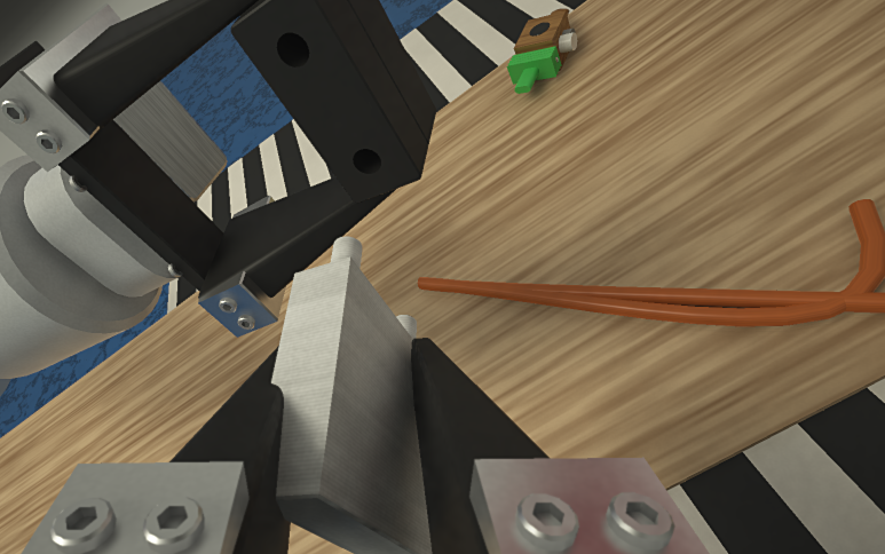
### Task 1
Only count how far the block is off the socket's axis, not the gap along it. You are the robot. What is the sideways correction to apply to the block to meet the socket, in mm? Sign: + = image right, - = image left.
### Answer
-22.0 mm
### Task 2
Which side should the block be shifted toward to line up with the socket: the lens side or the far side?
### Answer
the lens side
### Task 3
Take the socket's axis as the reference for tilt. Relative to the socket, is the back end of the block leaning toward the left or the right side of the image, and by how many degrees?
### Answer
Toward the right side, 7 degrees
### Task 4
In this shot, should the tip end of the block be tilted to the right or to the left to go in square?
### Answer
It should be tilted to the right.
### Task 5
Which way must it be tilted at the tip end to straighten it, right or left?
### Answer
right
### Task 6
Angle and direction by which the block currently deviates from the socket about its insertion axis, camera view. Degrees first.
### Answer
5° clockwise
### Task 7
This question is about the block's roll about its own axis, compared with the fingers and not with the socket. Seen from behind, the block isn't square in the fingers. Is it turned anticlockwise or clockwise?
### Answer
anticlockwise
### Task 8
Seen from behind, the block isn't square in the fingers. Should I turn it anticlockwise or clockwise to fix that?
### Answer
clockwise
